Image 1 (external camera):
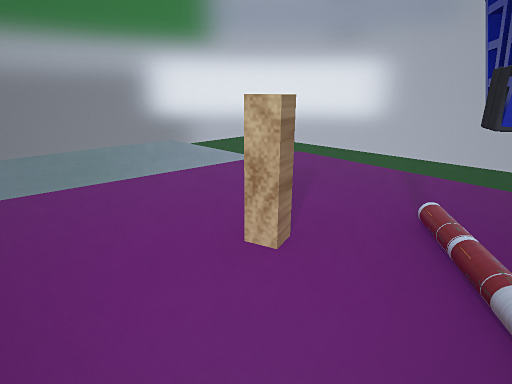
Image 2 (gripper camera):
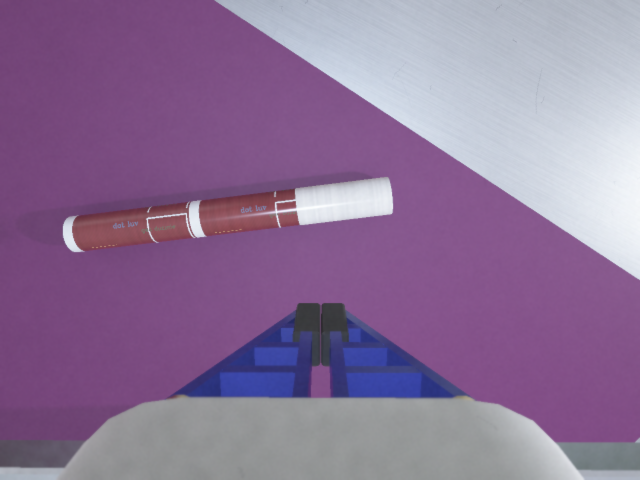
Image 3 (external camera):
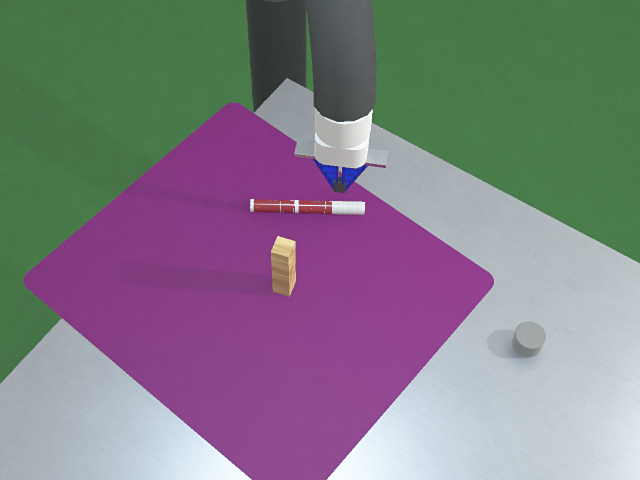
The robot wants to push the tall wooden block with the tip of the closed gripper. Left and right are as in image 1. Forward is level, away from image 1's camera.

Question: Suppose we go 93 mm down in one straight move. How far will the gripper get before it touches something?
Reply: About 78 mm
